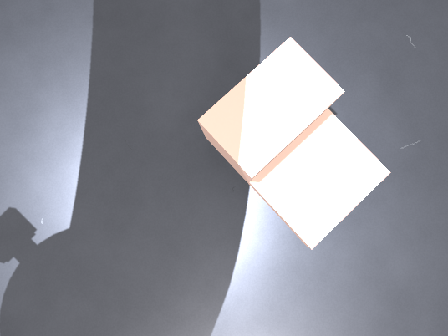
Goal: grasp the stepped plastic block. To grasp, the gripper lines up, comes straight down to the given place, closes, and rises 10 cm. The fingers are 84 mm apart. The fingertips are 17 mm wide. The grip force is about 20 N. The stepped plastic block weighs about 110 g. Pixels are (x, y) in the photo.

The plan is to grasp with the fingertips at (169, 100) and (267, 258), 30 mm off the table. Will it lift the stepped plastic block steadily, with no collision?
No.
